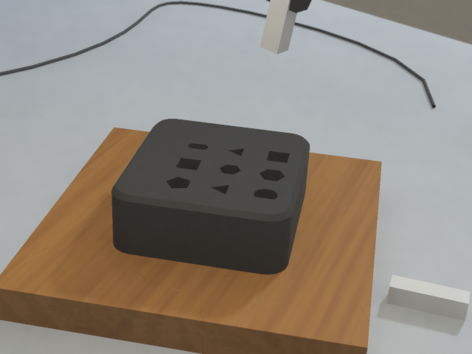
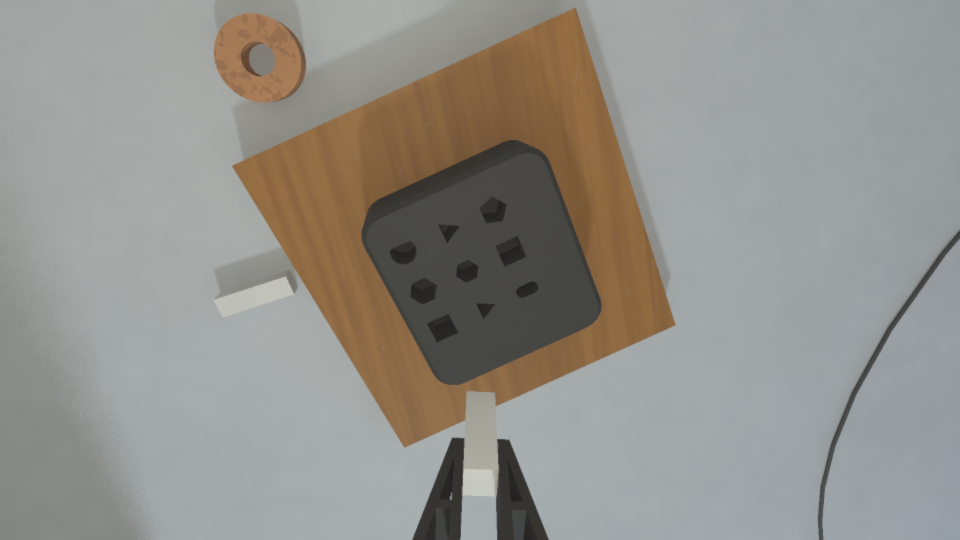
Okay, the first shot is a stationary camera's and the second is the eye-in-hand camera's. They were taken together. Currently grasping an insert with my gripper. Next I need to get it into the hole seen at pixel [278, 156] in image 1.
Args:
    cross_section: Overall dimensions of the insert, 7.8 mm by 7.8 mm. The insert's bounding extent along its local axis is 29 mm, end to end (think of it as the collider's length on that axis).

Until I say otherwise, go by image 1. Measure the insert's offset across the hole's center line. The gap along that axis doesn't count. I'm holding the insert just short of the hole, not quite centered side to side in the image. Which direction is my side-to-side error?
Leftward.
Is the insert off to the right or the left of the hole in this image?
The left
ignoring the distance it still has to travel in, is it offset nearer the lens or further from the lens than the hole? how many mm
further from the lens, 6.4 mm
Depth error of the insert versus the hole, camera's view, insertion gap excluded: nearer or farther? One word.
farther
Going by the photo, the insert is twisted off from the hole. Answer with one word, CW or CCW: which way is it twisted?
CW
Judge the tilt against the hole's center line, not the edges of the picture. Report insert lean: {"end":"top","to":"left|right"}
{"end":"top","to":"right"}
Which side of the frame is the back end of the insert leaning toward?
Right
